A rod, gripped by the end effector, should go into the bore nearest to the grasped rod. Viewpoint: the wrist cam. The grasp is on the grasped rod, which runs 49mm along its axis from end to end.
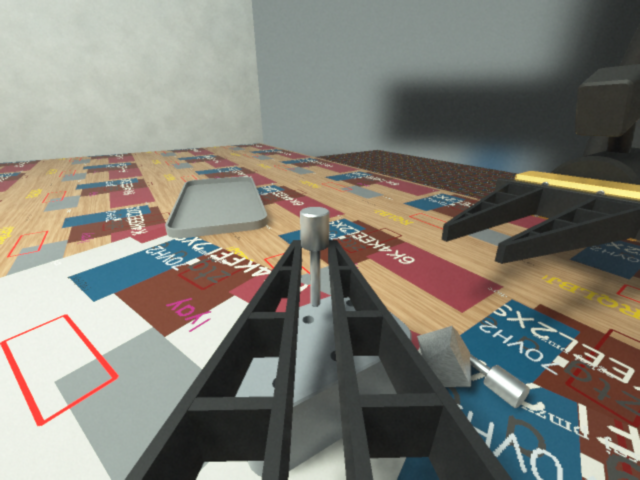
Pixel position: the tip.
(315, 306)

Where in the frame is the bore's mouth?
(308, 319)

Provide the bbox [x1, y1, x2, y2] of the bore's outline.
[302, 315, 314, 323]

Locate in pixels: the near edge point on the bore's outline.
(308, 323)

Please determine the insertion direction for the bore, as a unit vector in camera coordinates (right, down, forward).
[0.00, 0.90, 0.43]

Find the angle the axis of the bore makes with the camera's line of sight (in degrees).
49

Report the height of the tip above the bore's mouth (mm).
9

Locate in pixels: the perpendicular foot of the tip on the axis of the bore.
(307, 305)

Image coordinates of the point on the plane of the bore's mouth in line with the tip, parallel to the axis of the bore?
(315, 319)

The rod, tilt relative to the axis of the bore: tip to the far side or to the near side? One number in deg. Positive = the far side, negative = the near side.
-2
